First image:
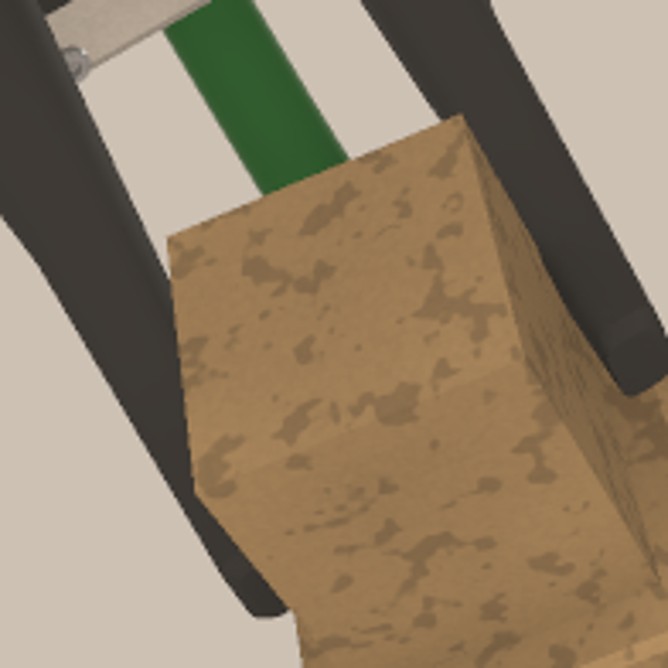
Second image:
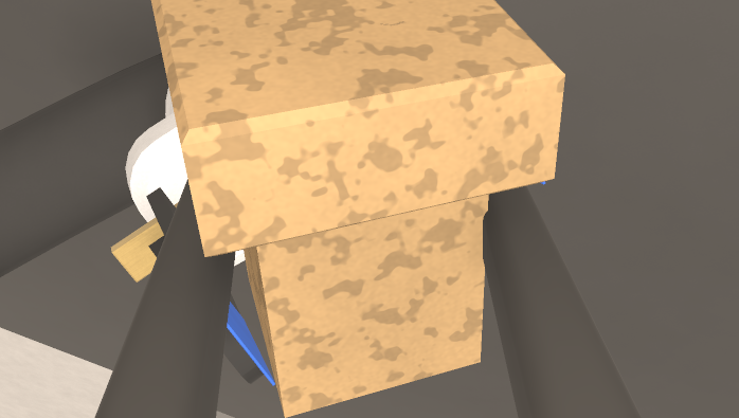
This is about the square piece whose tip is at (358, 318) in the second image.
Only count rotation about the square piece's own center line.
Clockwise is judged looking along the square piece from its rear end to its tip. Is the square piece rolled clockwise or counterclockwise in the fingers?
counterclockwise
